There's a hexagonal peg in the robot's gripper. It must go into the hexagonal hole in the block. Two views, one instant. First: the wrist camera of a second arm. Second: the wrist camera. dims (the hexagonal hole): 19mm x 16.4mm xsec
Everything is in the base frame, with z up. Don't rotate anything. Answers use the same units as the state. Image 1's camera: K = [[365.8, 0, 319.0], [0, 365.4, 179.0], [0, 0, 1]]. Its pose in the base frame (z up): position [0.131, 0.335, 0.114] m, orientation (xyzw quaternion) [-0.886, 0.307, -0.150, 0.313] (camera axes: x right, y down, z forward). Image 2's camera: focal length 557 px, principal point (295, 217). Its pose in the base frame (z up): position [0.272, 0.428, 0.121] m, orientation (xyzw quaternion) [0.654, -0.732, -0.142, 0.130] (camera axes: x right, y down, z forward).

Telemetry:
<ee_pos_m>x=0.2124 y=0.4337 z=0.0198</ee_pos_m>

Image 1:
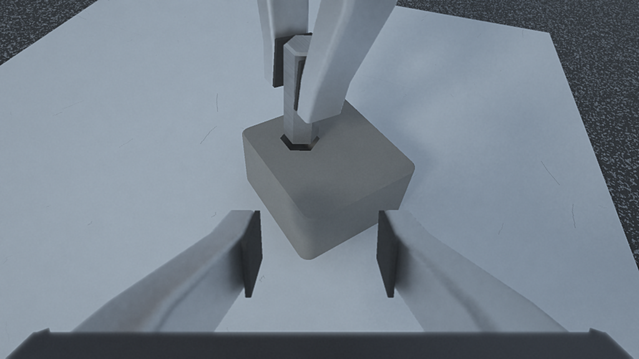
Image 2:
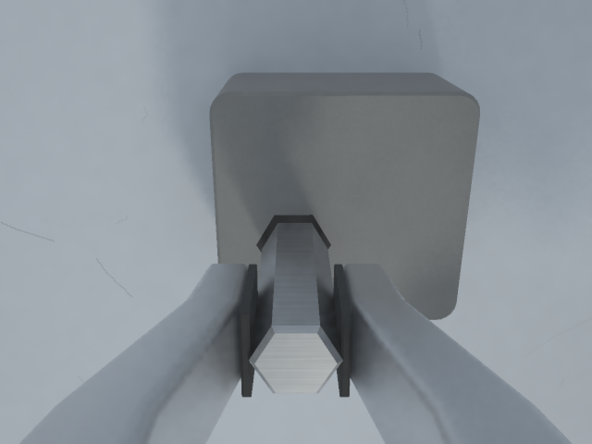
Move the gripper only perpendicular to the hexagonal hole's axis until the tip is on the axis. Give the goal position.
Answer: x=0.2121 y=0.4340 z=0.0198
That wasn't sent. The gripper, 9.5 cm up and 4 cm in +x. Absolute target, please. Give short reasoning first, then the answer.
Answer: Now at x=0.2124 y=0.4337 z=0.0198
Move by x=0.0400 y=0.0000 z=0.0950
x: 0.2124 + 0.0400 = 0.2524
y: 0.4337 + 0.0000 = 0.4337
z: 0.0198 + 0.0950 = 0.1148
So: x=0.2524 y=0.4337 z=0.1148
